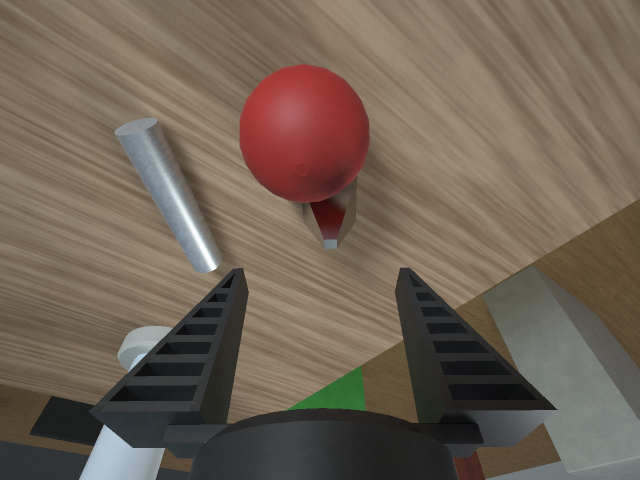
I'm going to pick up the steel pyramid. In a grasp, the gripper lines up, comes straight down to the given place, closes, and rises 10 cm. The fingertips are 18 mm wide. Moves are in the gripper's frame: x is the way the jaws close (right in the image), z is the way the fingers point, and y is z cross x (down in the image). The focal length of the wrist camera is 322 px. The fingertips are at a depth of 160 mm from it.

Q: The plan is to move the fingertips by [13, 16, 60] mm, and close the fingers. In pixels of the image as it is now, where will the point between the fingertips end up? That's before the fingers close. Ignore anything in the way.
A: [340, 228]

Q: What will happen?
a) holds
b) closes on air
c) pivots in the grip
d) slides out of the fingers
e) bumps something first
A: a
